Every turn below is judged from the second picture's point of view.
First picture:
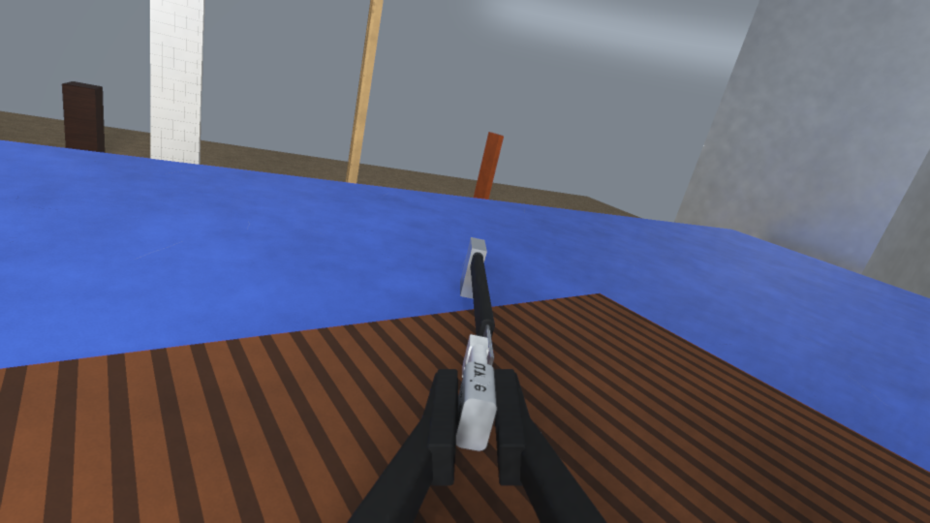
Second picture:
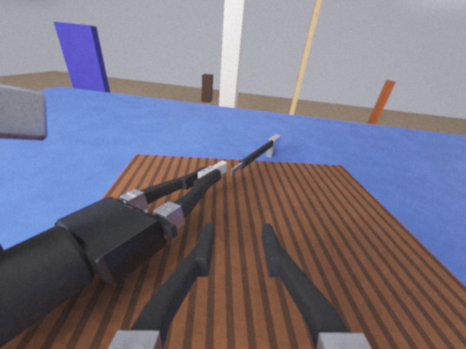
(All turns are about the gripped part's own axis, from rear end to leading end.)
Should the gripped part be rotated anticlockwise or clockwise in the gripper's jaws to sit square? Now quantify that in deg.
13° anticlockwise

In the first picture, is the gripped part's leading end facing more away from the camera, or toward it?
Away
